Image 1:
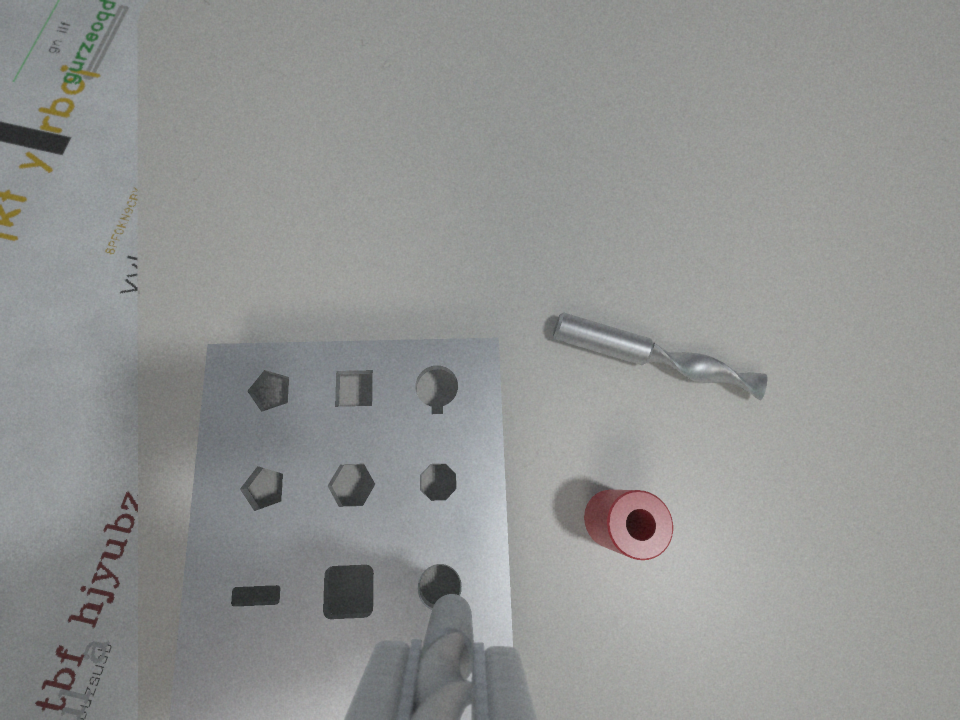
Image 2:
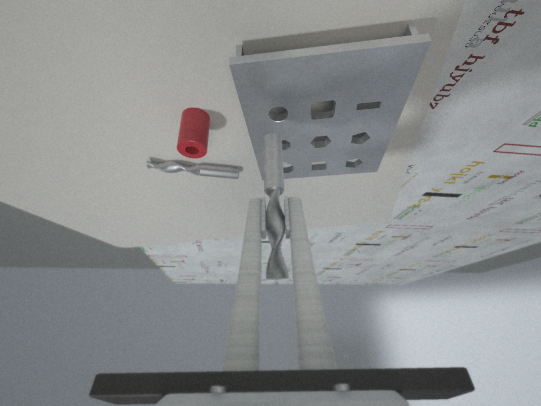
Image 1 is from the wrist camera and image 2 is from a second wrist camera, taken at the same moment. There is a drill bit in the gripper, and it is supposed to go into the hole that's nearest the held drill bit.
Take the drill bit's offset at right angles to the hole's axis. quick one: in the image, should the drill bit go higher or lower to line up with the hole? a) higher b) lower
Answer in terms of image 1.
a
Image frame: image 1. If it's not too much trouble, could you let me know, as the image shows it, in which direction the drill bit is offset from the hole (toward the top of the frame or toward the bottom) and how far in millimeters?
Toward the bottom of the frame, 3.0 mm
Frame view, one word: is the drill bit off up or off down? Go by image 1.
down
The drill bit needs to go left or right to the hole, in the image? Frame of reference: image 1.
Left
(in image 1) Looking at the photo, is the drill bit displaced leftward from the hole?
No
